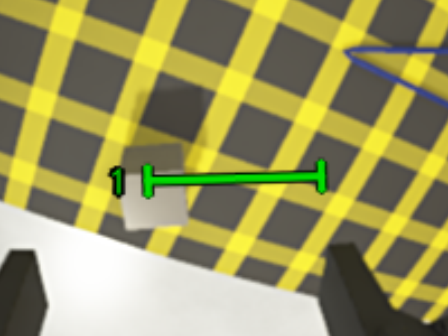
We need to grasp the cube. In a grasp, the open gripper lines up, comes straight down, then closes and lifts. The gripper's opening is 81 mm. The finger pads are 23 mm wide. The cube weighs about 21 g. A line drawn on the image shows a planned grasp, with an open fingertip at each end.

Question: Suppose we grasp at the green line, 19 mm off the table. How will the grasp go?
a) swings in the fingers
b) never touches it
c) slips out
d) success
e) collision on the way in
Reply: e
